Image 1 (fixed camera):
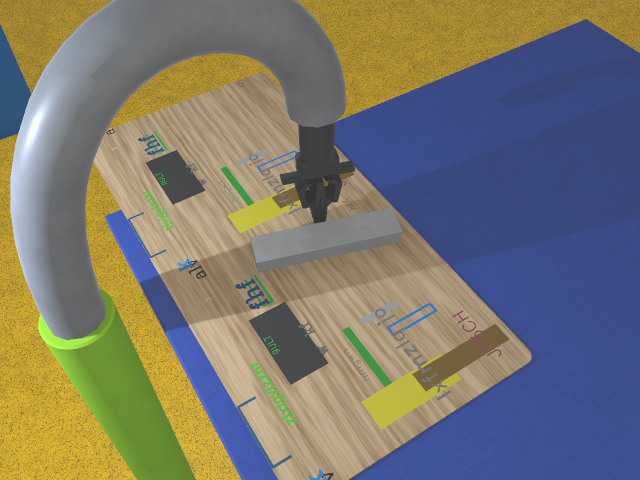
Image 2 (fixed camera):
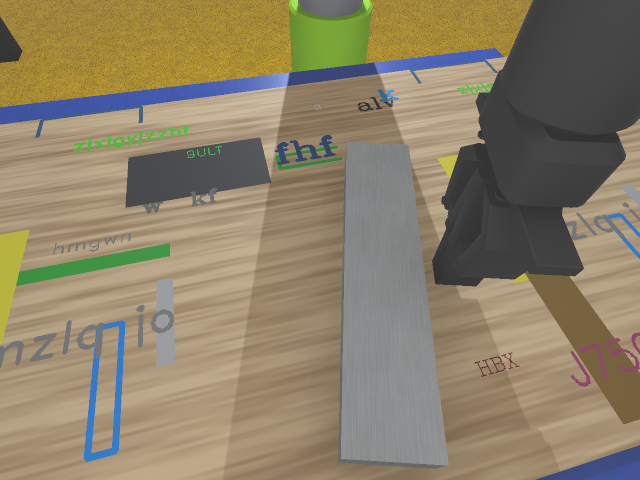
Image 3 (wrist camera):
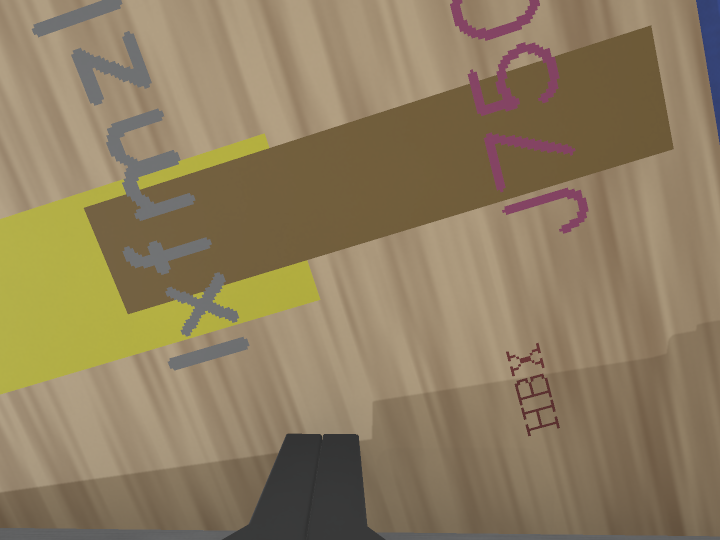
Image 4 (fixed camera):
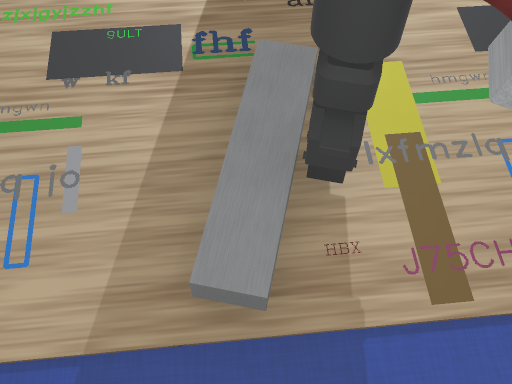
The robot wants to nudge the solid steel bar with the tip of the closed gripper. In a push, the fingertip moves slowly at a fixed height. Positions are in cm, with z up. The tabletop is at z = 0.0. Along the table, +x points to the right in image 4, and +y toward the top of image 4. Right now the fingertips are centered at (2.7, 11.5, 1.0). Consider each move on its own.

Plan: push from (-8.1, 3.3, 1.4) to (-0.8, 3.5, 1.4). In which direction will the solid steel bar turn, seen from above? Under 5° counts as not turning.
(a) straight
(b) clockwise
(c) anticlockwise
c

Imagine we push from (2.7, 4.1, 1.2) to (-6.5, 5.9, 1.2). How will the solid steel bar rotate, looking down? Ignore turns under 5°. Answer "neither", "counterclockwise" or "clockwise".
clockwise

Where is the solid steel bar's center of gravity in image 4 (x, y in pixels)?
(261, 158)

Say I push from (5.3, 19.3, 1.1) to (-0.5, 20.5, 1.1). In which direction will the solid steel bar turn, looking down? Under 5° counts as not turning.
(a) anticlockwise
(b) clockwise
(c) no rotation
a

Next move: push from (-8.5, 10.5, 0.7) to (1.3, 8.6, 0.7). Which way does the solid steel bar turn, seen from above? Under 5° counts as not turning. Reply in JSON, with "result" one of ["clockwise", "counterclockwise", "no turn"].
{"result": "counterclockwise"}

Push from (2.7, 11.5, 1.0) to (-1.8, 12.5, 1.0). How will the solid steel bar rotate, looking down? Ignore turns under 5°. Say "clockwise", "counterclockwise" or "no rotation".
no rotation

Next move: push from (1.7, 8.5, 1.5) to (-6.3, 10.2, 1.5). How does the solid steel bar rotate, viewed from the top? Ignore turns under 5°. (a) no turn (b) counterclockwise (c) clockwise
c

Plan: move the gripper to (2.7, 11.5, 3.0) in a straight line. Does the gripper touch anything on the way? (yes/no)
no

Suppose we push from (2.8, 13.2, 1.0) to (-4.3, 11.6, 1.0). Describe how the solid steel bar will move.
It slides along with almost no turn.

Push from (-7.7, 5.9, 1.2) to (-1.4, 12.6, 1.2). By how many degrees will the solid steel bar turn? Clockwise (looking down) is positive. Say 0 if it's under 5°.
-10
